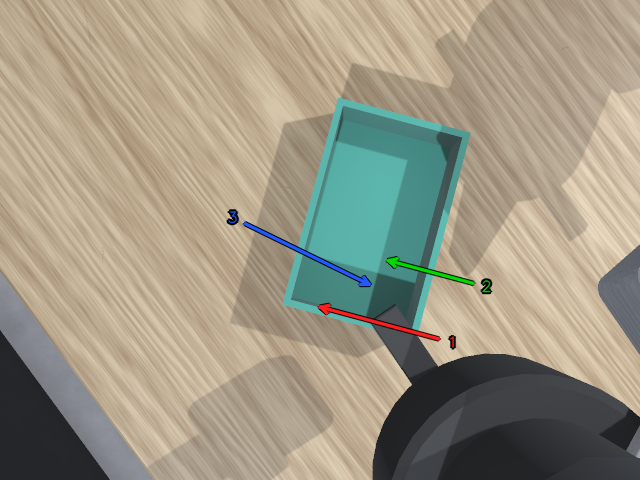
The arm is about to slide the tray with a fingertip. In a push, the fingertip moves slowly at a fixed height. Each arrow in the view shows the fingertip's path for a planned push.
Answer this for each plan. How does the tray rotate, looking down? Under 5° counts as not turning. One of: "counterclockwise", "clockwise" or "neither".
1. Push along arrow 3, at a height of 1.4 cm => counterclockwise
